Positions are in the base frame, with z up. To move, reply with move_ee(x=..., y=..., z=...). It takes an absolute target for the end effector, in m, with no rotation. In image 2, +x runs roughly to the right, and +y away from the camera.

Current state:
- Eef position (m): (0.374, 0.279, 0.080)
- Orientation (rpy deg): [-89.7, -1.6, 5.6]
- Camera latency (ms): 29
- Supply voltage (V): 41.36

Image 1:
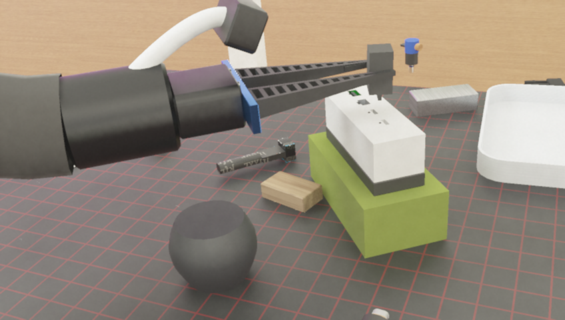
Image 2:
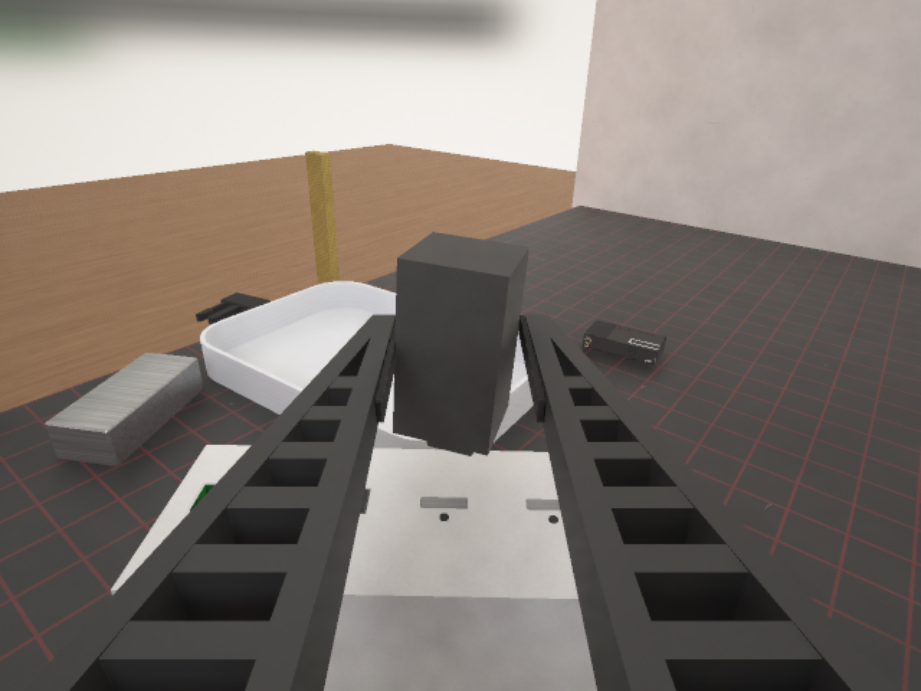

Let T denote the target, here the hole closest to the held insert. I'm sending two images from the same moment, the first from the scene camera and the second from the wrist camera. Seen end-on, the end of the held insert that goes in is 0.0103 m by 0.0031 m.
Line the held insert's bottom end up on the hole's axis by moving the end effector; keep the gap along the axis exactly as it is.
move_ee(x=0.373, y=0.275, z=0.080)
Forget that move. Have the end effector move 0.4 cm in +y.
move_ee(x=0.374, y=0.283, z=0.080)
